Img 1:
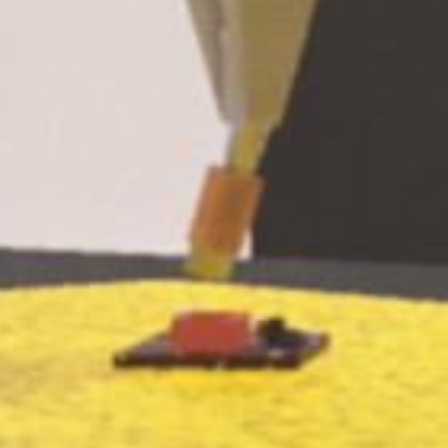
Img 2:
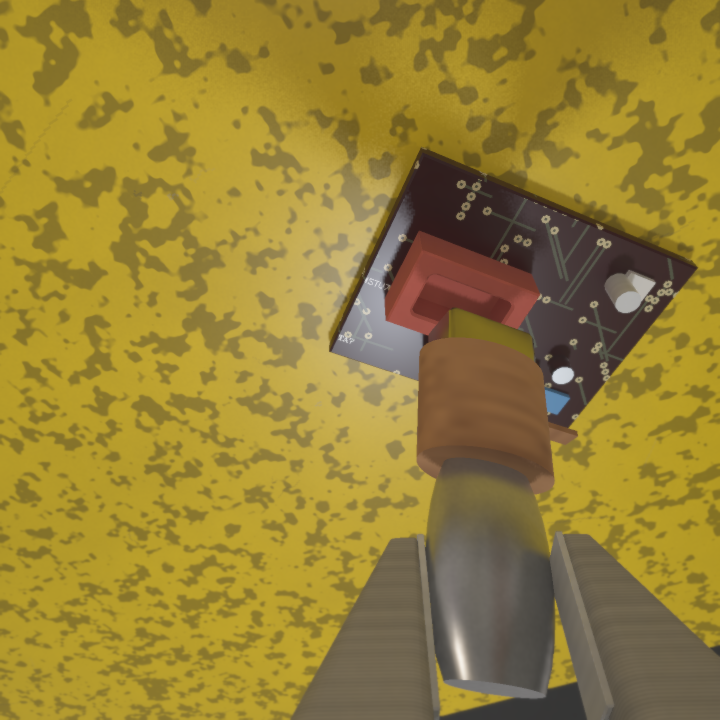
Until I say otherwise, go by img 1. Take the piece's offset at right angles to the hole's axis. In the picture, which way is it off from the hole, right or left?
left
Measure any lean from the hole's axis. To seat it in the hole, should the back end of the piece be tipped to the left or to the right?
left
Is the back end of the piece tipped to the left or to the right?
right
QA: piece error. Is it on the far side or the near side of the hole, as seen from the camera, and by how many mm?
Far side, 1.8 mm
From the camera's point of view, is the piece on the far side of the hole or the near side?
The far side
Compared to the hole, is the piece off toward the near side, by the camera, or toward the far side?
Toward the far side, 1.8 mm.
